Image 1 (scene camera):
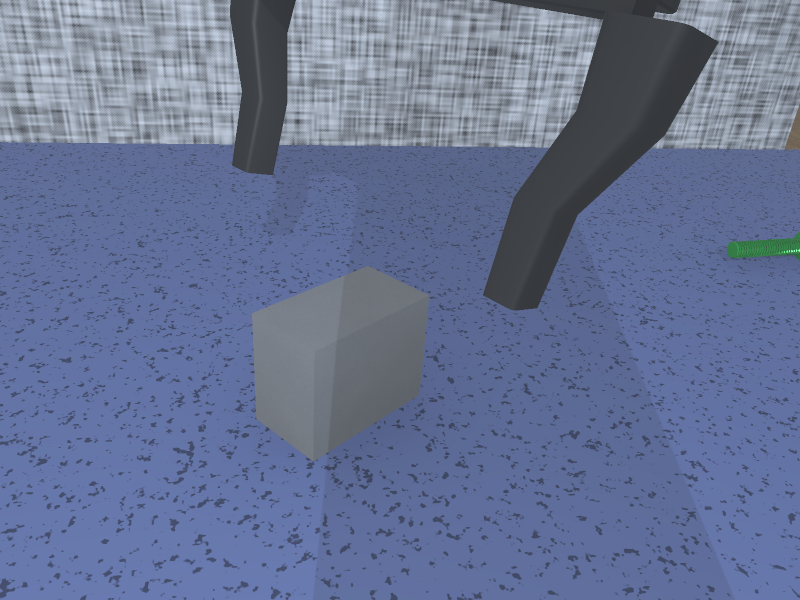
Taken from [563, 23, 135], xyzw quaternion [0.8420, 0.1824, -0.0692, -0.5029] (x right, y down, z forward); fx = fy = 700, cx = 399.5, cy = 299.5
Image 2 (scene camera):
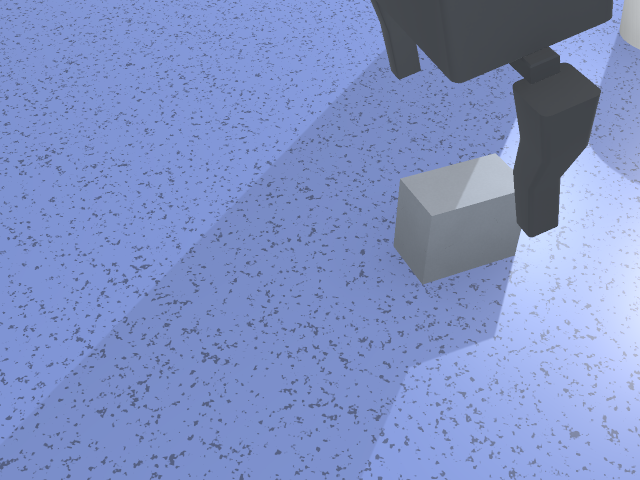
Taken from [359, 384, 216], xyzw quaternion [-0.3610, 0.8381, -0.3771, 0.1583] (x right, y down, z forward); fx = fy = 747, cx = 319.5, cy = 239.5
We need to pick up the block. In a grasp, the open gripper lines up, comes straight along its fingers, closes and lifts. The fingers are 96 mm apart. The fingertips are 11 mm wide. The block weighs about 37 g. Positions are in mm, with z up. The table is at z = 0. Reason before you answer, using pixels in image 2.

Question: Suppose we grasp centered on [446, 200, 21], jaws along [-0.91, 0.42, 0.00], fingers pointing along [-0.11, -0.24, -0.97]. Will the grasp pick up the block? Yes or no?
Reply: Open fingertips: [459, 212] and [596, 395]
Their height above the table: 21 mm
Way in: a finger hits the block at [441, 186].
Answer: No
